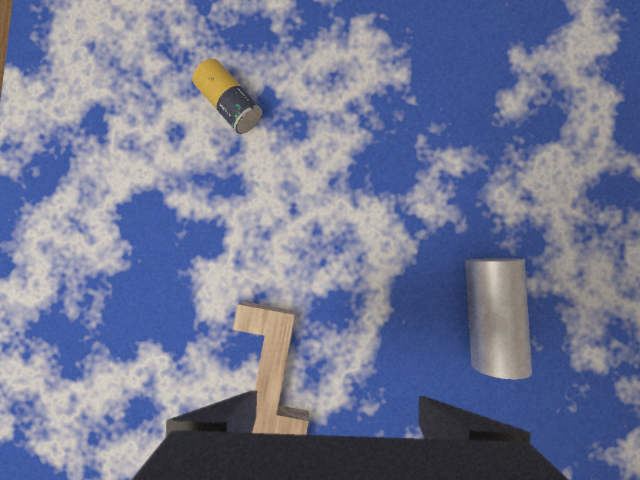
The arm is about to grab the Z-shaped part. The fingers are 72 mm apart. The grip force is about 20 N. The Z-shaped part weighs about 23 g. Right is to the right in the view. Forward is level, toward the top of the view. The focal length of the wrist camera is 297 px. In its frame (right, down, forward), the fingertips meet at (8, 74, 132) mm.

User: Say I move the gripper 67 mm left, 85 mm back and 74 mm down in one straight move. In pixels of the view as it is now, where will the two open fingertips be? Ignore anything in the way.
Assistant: (181, 472) and (286, 476)

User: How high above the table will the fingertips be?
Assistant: 31 mm

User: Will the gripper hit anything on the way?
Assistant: No
